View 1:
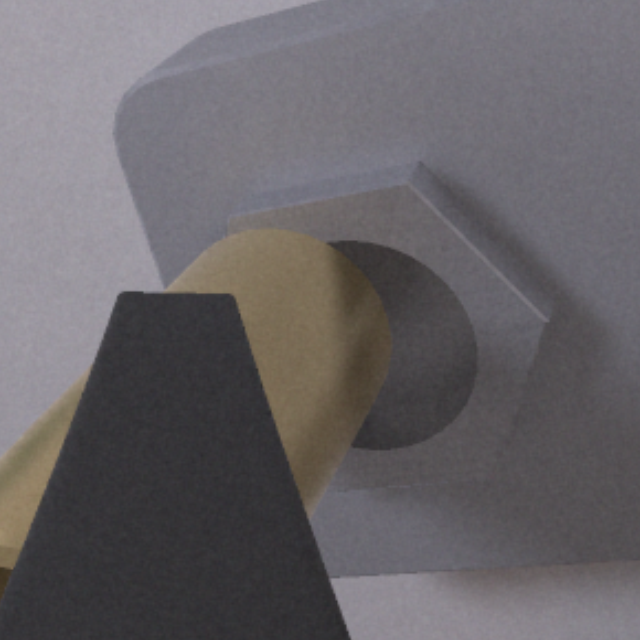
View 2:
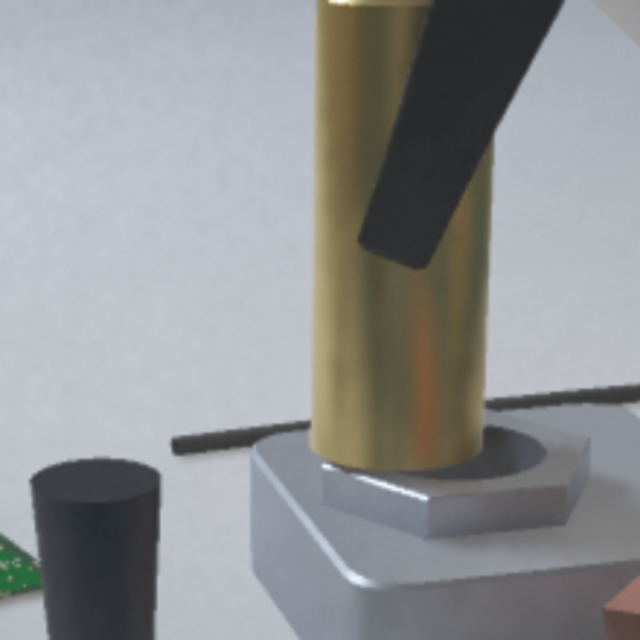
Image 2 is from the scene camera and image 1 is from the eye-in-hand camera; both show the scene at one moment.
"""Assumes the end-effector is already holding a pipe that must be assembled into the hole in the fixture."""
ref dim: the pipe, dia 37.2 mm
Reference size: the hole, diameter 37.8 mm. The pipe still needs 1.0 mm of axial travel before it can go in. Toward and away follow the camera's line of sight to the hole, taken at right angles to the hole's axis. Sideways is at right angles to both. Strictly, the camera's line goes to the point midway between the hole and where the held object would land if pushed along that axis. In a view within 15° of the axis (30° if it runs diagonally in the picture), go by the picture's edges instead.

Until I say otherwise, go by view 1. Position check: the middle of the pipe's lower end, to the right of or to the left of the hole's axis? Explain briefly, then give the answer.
Tip at (279, 334), hole at (360, 348)
Gap along the axis ≈ 1.0 mm
Pushed straight in, it lands at (281, 332)
Its miss has a component of 75.2 px to the left
Scale that way ≈ 6.16 px/mm
Offset = 75.2 / 6.16 = 12.2 mm
So: Left

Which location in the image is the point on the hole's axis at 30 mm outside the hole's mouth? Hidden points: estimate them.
(307, 440)

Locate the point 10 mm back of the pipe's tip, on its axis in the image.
(261, 359)

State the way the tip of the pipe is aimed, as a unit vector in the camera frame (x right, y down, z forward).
[0.37, -0.36, 0.85]

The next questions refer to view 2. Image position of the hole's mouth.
(458, 451)

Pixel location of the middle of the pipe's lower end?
(396, 445)

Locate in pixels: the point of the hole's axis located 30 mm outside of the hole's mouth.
(462, 314)

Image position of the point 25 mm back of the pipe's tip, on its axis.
(399, 330)

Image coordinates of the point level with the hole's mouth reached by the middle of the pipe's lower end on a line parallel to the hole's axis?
(396, 449)

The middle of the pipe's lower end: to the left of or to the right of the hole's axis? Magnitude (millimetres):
13.4 mm left
